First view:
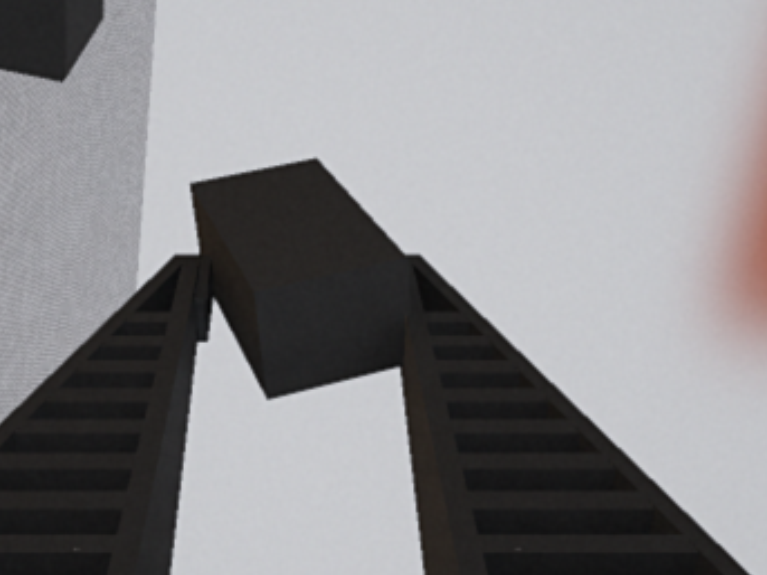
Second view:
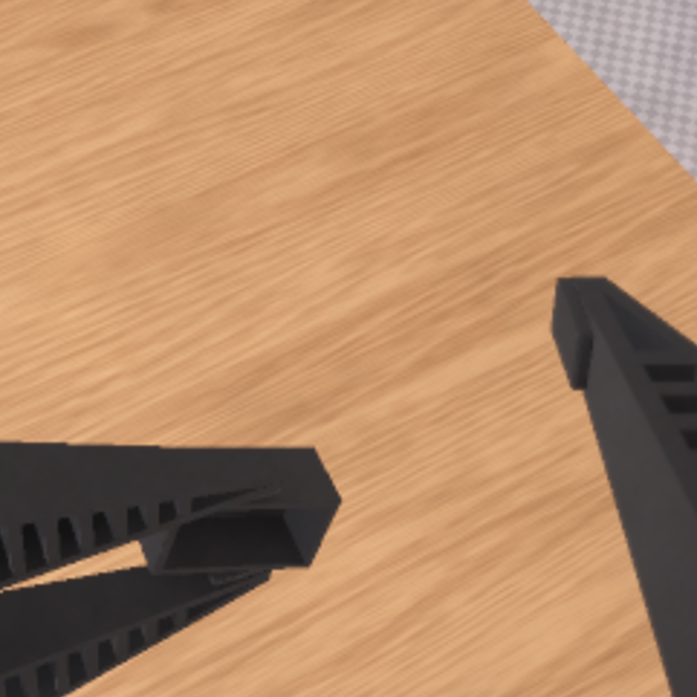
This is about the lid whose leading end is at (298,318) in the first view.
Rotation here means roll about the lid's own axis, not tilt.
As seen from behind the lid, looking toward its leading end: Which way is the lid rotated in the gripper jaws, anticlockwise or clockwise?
anticlockwise

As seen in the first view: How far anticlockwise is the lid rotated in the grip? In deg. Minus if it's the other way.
17

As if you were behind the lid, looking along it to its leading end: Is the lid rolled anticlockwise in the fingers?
yes

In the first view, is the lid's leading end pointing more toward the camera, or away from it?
away
